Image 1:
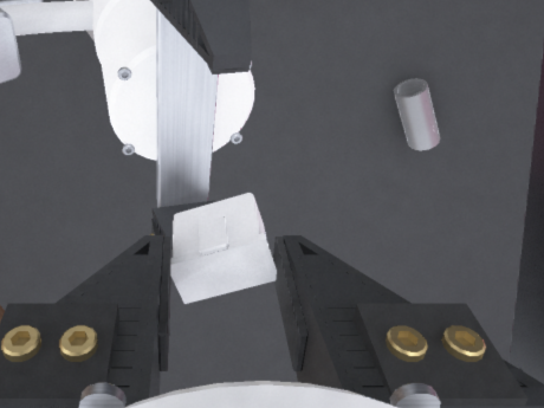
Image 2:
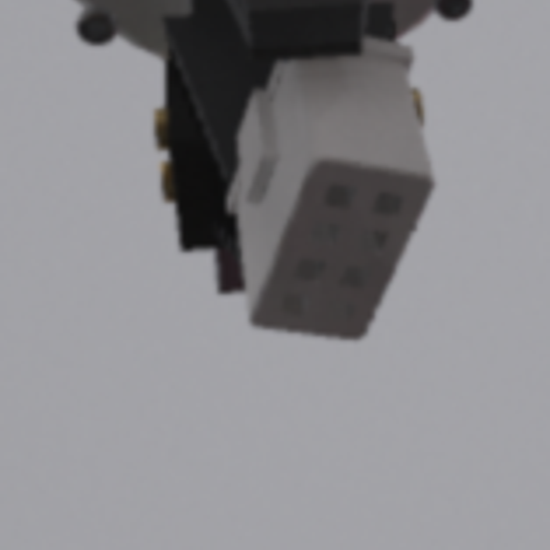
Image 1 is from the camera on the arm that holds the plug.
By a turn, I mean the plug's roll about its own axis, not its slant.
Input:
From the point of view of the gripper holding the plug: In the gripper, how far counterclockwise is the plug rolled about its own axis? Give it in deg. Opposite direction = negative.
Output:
19.5

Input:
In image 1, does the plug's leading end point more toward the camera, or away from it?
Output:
Away
